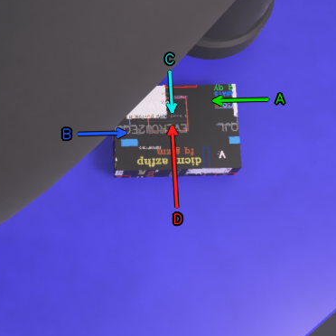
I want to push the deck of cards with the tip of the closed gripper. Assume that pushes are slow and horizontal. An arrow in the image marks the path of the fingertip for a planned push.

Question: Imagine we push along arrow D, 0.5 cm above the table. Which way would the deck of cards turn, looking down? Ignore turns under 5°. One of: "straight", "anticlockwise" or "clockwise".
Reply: straight
